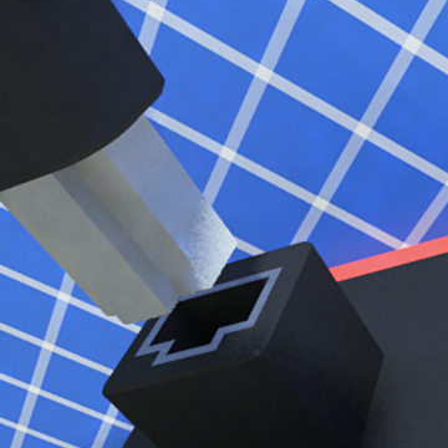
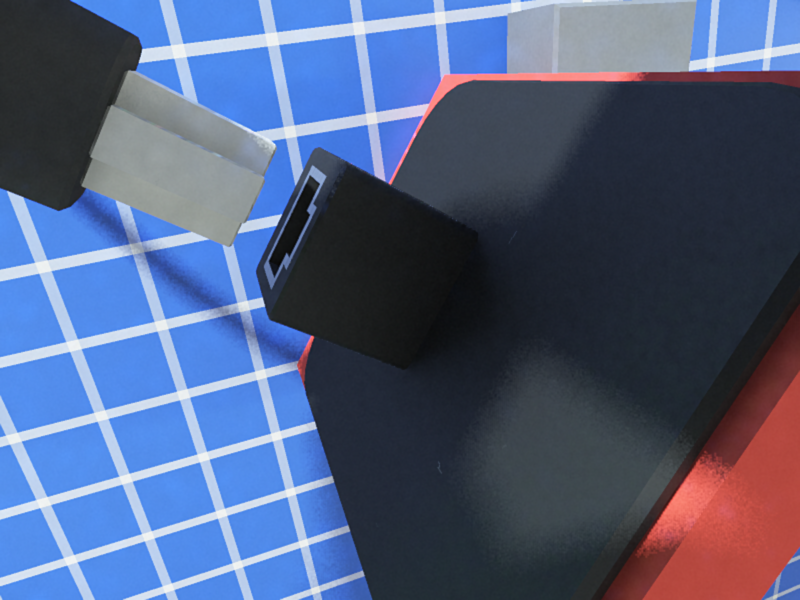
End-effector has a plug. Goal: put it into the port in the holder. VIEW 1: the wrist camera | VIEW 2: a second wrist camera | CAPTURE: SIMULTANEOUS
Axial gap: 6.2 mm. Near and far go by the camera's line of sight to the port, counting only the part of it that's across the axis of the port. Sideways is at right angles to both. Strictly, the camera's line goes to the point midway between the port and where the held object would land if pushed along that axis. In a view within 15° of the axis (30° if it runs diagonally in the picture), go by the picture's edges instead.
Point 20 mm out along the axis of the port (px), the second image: [116, 145]
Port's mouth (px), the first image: [210, 311]
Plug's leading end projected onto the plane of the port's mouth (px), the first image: [213, 328]
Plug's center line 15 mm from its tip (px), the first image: [62, 144]
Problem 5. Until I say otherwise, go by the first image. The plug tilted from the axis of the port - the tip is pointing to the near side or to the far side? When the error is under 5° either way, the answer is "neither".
neither
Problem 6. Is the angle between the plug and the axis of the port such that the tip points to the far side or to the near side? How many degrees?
0°
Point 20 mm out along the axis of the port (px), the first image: [75, 144]
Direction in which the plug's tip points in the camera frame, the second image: [0.83, 0.36, 0.42]
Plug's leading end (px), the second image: [251, 192]
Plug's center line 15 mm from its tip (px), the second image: [106, 125]
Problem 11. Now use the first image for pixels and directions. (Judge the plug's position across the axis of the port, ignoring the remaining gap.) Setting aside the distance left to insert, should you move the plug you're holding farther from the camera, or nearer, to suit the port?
Farther
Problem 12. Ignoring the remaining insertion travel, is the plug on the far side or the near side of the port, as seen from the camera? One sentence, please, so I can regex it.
It is on the near side.
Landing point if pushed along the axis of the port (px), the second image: [303, 216]
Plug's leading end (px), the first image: [174, 281]
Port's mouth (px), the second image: [293, 225]
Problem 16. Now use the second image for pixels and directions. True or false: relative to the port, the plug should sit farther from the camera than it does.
True
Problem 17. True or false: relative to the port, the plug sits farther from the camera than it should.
False
